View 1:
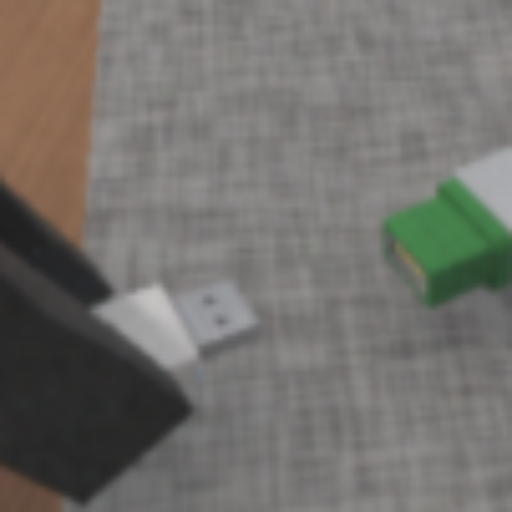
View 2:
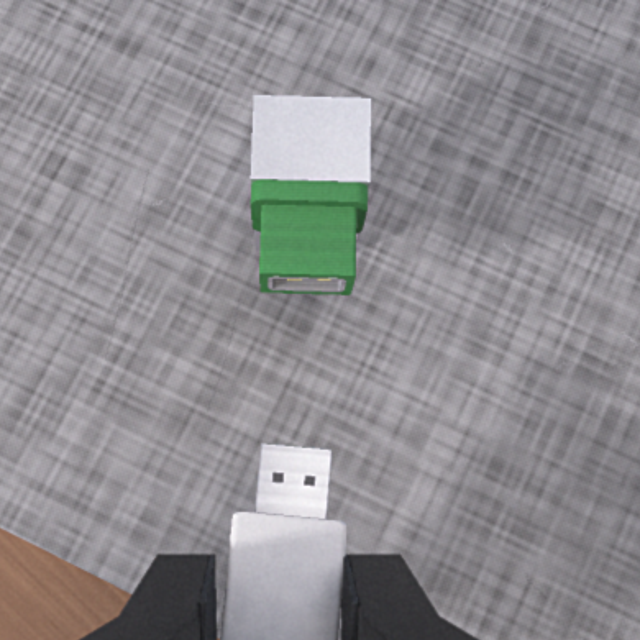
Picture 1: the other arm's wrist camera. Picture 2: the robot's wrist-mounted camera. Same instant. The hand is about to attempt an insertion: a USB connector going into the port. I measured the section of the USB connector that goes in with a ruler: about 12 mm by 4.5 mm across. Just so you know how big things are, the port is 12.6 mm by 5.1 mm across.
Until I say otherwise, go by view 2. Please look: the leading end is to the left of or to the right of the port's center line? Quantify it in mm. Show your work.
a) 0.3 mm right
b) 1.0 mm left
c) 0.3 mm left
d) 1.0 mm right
Leading end at [296, 447], port at [306, 284]
Gap along the axis ≈ 31.2 mm
Pushed straight in, it lands at [301, 274]
Its miss has a component of 5.7 px to the left
Scale that way ≈ 5.55 px/mm
Offset = 5.7 / 5.55 = 1.0 mm
=> b
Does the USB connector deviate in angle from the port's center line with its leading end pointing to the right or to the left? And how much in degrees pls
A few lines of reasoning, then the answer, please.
Leading end at [296, 447]
30 mm back along its center line: [280, 627]
If it were straight, that would be at [292, 628]
The difference has a component of 11.9 px to the left
At about 6.1 px/mm, that's 11.9 / 6.1 = 2.0 mm
Its rear end leans asin(2.0 / 30) = 4° that way, so its leading end points to the right
=> right, 4 degrees
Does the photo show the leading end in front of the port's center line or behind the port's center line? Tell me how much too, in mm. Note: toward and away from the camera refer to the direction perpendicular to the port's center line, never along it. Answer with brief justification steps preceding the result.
View 2: leading end at [296, 447], port at [306, 284]
View 1: leading end at [247, 308], port at [406, 264]
Let g be the gap along the axis, d the offset away from view 2's camera, and s the offset to the right in view 2
s ≈ -1.0 mm
In view 2 it looks 27.3 mm out along the axis: 0.93 g + 0.36 d = 27.3
In view 1 it looks -4.1 mm across the axis (down is positive): 0.67 d + 0.74 s = -4.1
Solving: g = 31.3 mm, d = -5.0 mm
=> in front, 5.0 mm
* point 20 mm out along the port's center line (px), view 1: [310, 306]
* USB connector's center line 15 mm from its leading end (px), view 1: [165, 338]
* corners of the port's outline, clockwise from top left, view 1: [388, 234], [424, 275], [424, 295], [388, 254]
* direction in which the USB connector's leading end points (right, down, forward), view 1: [0.88, -0.36, 0.31]
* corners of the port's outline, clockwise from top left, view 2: [272, 278], [342, 280], [339, 290], [272, 288]
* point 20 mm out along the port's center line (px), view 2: [304, 390]
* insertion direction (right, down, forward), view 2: [0.03, -0.98, 0.17]
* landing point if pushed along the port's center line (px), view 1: [402, 241]
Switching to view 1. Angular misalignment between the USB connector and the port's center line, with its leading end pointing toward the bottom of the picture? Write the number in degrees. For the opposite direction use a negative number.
+3
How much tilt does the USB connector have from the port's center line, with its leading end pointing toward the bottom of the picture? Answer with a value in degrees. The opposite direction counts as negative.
+3
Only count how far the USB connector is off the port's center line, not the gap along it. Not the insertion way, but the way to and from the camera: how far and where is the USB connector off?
2.9 mm too close to the camera
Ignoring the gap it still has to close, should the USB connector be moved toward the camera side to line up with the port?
No
